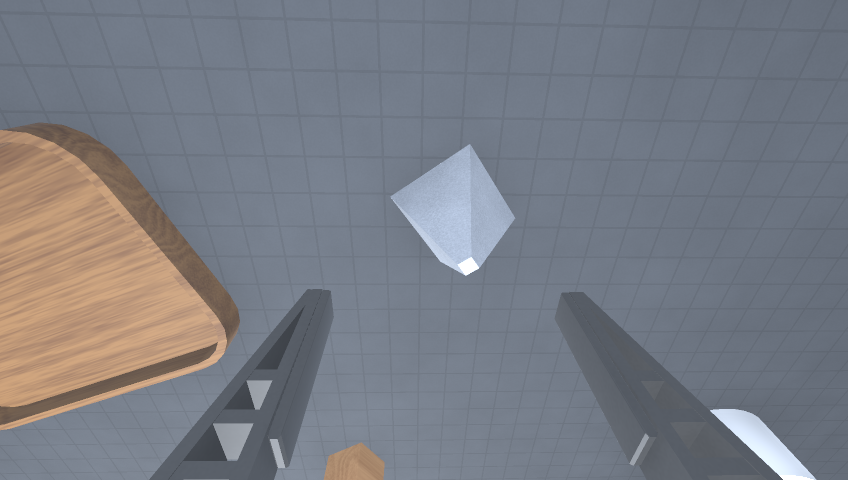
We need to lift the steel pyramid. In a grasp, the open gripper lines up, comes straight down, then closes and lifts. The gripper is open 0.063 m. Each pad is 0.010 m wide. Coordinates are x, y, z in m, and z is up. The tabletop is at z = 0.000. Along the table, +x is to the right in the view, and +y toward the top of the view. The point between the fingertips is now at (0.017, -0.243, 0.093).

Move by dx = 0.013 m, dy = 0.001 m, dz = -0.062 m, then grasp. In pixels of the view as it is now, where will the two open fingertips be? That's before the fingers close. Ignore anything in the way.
(391, 209) and (535, 211)

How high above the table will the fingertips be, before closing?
0.031 m

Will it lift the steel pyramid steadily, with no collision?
No

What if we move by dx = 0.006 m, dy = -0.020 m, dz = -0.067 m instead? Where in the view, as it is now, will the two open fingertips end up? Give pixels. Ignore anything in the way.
(379, 246) and (512, 248)

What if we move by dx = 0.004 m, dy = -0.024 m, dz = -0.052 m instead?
(373, 272) and (516, 274)
